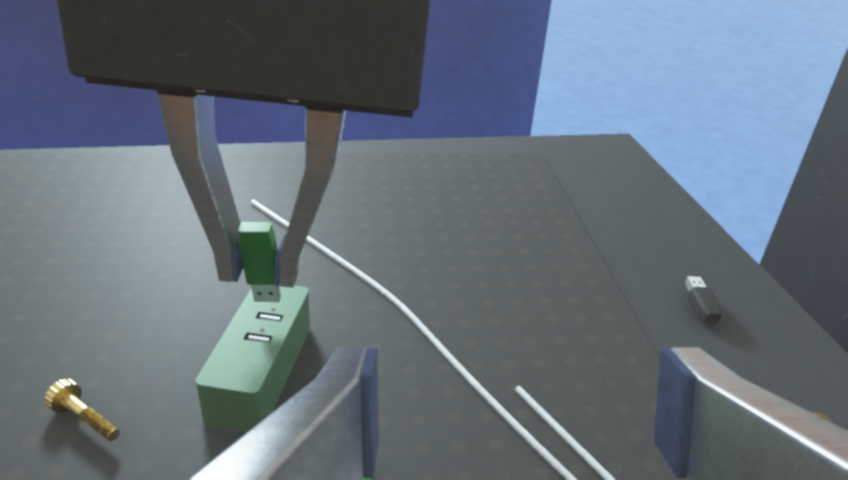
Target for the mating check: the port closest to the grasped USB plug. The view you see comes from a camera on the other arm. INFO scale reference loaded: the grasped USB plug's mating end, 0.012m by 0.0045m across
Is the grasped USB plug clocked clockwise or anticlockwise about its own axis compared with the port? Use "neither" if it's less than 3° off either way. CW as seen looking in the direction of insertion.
anticlockwise
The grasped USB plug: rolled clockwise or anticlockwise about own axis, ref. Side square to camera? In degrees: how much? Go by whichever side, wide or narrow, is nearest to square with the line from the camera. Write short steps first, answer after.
Across its bottom, its midline runs from (255, 299) to (280, 299)
Square to the camera, that would run from (254, 301) to (280, 297)
So it's rolled about 17° clockwise
So: clockwise, 17°
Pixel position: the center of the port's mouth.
(269, 316)
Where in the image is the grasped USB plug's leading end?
(267, 299)
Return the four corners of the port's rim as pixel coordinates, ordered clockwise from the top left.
(258, 311), (284, 315), (280, 322), (254, 318)
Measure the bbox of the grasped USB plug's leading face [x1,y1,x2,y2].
[253, 296, 281, 302]
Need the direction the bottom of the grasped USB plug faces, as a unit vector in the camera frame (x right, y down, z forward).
[-0.01, 0.80, 0.60]
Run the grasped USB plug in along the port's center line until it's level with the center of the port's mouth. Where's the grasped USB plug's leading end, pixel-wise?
(269, 316)
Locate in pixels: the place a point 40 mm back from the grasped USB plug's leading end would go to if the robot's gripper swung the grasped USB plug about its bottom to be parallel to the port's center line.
(261, 228)
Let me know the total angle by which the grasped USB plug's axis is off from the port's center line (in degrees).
4°
